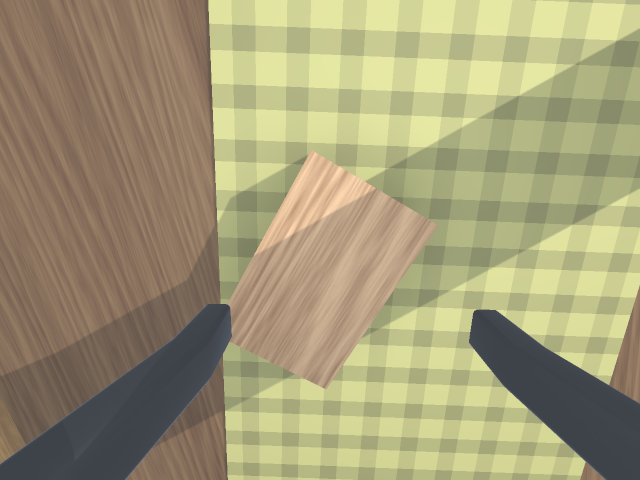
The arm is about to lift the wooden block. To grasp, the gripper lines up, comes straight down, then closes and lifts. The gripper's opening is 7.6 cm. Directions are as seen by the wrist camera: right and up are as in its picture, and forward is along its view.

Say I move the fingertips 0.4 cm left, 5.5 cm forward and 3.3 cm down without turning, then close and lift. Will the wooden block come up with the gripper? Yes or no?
No

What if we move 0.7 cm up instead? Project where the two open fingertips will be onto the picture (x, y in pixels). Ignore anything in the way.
(231, 301) and (470, 306)

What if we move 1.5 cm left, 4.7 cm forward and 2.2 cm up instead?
(225, 248) and (390, 251)

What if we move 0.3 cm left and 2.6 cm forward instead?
(242, 305) and (433, 309)

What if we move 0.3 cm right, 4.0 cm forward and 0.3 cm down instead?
(263, 305) and (435, 309)
